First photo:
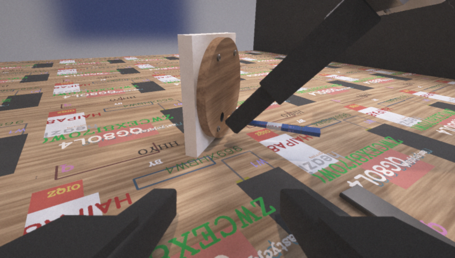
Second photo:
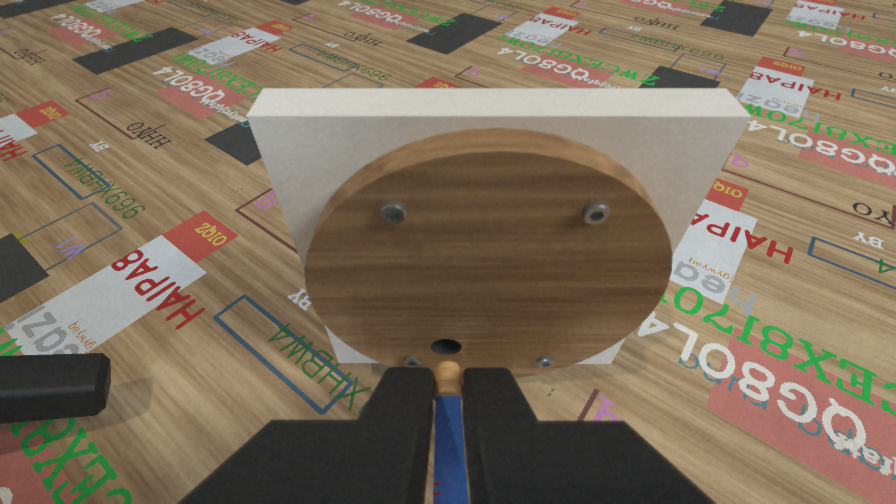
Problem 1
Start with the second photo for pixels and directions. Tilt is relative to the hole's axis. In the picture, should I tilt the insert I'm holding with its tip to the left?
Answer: No
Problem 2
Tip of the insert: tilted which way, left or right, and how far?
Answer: 1.5° to the left
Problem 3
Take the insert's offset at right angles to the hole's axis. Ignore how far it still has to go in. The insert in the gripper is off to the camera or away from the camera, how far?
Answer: Away from the camera, 1.4 mm.
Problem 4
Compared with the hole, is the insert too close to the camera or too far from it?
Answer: Too far
